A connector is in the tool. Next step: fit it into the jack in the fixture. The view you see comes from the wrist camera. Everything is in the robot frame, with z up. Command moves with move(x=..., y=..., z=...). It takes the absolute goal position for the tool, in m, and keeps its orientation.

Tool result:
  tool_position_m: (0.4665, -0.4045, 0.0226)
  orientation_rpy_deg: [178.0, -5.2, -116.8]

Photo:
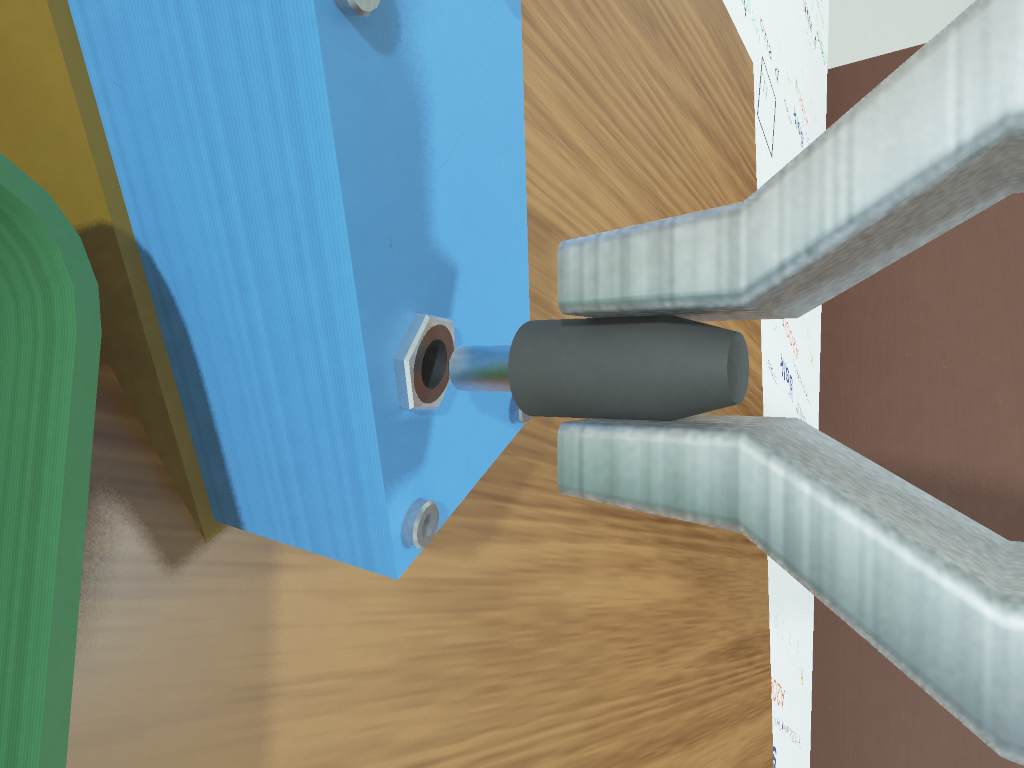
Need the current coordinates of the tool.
(0.4665, -0.4045, 0.0226)

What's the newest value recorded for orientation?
[178.0, -5.2, -116.8]

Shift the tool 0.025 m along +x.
move(x=0.4915, y=-0.4045, z=0.0226)
